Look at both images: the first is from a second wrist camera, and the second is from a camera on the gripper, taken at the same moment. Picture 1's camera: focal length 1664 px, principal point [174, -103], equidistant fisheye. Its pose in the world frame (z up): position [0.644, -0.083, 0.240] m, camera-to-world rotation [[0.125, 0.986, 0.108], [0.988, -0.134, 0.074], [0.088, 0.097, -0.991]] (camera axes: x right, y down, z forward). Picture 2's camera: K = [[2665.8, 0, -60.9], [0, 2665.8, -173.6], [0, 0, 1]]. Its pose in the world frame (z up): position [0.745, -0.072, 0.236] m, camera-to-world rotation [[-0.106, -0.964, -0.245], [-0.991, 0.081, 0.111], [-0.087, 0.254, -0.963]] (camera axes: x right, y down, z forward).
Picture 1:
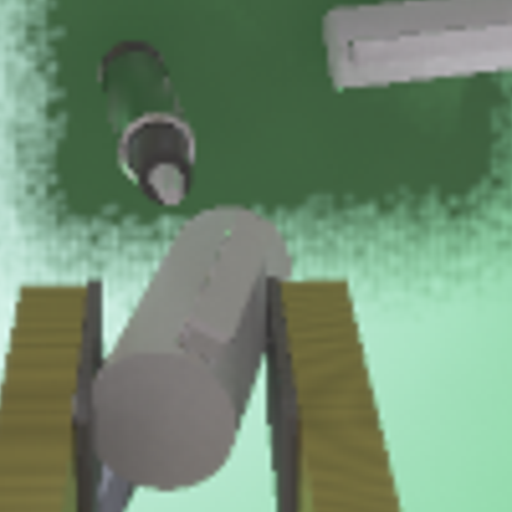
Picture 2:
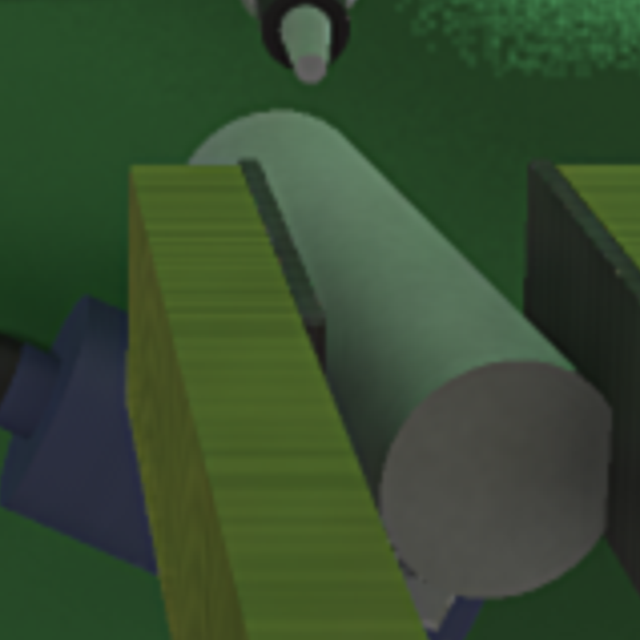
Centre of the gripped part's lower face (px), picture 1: [230, 264]
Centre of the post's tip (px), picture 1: [171, 197]
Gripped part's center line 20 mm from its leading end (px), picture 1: [189, 356]
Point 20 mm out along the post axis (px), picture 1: [191, 260]
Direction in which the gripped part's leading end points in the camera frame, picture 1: [0.18, -0.13, 0.97]
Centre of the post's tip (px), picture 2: [310, 68]
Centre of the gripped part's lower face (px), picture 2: [268, 205]
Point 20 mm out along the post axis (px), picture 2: [328, 197]
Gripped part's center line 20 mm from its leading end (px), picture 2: [403, 363]
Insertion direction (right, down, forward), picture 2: [0.09, -0.25, 0.96]
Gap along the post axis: 21.5 mm
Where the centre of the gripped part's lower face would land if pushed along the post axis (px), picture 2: [257, 65]
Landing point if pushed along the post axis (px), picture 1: [204, 196]
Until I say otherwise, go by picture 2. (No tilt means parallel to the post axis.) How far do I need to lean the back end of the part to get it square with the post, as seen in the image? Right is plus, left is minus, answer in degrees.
-16°
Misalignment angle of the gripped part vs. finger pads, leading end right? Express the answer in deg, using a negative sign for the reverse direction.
-11
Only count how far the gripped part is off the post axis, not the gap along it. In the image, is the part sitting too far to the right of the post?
No
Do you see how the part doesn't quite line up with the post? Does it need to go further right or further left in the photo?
It needs to go further right.
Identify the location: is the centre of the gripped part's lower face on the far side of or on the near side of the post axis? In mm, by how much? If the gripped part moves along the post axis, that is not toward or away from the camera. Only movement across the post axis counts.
0.5 mm to the near side
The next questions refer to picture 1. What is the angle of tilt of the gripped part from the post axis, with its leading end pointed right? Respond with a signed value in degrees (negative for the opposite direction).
+16
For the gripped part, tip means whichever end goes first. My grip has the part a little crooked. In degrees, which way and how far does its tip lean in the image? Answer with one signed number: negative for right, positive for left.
-16°
